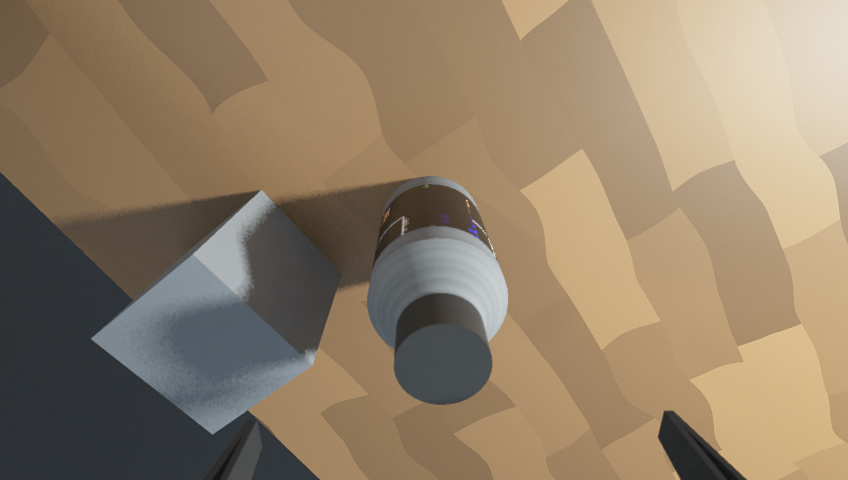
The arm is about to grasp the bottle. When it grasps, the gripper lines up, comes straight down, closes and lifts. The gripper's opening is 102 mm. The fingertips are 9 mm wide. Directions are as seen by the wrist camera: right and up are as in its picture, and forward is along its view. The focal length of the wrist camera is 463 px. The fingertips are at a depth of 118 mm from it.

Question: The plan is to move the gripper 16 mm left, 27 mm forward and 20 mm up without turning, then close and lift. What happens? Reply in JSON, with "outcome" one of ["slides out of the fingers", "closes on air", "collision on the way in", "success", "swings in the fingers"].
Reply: {"outcome": "success"}

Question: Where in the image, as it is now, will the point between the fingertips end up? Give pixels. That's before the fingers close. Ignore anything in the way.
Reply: [403, 330]

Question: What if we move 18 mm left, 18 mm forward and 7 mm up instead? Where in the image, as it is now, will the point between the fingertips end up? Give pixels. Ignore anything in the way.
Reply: [396, 377]

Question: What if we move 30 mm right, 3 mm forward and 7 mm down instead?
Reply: [575, 450]
